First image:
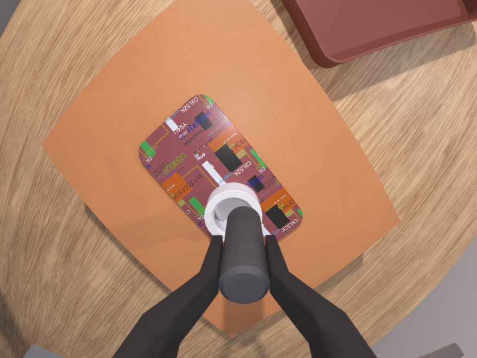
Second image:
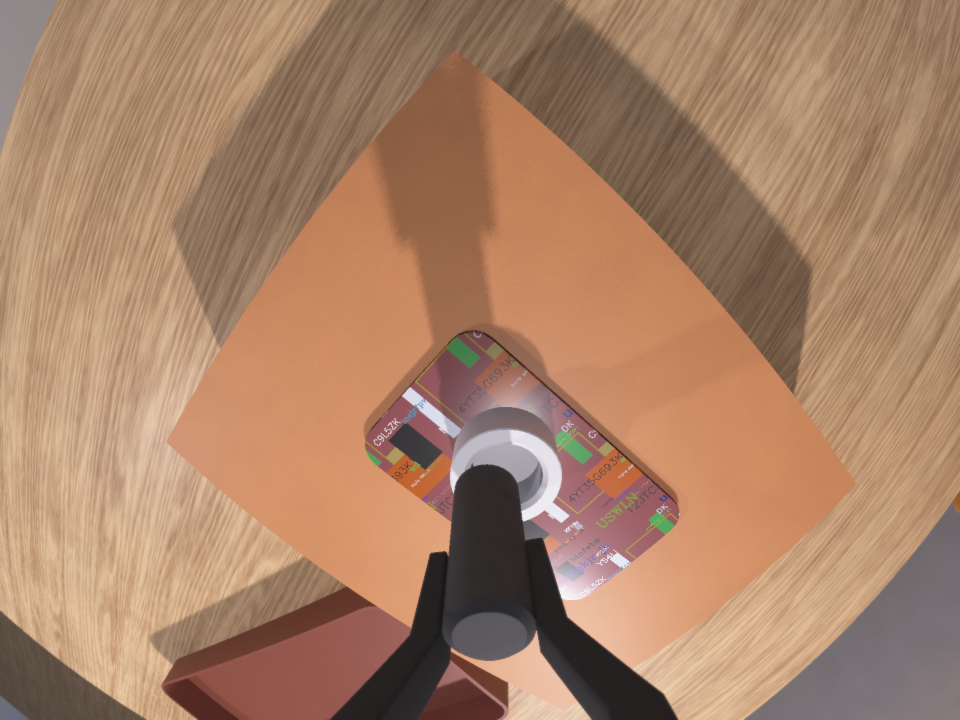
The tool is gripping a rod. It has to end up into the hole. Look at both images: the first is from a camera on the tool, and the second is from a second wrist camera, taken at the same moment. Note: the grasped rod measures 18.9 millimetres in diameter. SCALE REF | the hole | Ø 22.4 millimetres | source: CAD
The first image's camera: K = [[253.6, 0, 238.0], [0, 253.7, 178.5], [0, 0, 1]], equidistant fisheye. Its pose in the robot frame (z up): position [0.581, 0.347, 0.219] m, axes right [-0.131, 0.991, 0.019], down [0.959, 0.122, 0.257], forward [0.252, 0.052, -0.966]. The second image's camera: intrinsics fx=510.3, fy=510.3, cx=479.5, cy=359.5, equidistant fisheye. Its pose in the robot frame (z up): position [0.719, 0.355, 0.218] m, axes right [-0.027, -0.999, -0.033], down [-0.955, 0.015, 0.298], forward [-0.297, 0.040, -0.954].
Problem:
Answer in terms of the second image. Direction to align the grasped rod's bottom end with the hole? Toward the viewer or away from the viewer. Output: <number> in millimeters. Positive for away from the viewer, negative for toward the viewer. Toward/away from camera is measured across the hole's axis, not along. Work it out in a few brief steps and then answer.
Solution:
The second image: tip at [486, 489], hole at [506, 479]
The first image: tip at [243, 220], hole at [233, 218]
Let g be the gap along the axis, d the offset away from the second image's camera, and s the offset to the right in the second image
s ≈ -5.9 mm
In the second image it looks 2.8 mm out along the axis: 0.51 g + 0.86 d + 0.03 s = 2.8
In the first image it looks 1.1 mm out along the axis: 0.4 g - 0.91 d - 0.13 s = 1.1
Solving: g = 3.7 mm, d = 1.3 mm
Answer: -1.3
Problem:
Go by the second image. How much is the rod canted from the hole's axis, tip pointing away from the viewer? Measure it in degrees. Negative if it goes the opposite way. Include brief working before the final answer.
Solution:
Tip at [486, 489]
50 mm back along its center line: [488, 606]
If it were straight, that would be at [480, 609]
The difference has a component of 3.2 px toward the viewer
At about 3.2 px/mm, that's 3.2 / 3.2 = 1.0 mm
Its tail end leans asin(1.0 / 50) = 1° that way, so its tip points away from the viewer
Answer: 1
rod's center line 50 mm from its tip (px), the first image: [244, 273]
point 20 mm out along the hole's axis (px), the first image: [233, 233]
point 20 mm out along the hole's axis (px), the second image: [506, 517]
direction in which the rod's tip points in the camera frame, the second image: [0.00, -0.28, 0.96]
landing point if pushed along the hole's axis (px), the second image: [486, 482]
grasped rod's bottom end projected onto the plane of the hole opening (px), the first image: [243, 217]
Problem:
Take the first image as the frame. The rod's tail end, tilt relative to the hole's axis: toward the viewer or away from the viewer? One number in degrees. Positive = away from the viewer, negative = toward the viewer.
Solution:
1
